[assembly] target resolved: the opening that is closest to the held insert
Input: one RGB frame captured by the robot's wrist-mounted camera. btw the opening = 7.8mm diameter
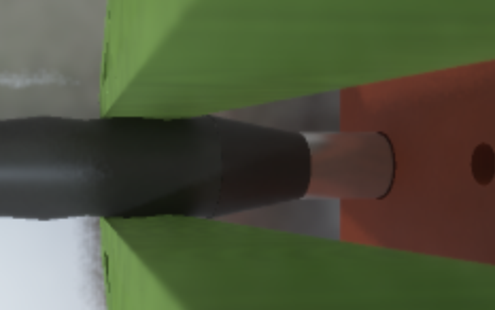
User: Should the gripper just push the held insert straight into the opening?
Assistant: Yes. It's lined up and straight, so slide it straight in.

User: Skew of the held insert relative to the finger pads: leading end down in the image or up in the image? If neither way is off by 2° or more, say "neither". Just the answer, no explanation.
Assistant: neither
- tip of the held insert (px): (378, 165)
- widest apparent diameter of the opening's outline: 68 px
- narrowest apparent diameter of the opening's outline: 31 px
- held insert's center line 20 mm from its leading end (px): (209, 166)
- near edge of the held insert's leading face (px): (393, 165)
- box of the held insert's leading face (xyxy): [363, 133, 393, 197]

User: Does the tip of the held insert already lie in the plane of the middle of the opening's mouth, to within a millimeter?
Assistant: yes
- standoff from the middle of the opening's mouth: 0.2 mm
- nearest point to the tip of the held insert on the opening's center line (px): (378, 165)
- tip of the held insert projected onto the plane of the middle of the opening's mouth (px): (379, 165)
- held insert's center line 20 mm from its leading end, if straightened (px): (209, 166)
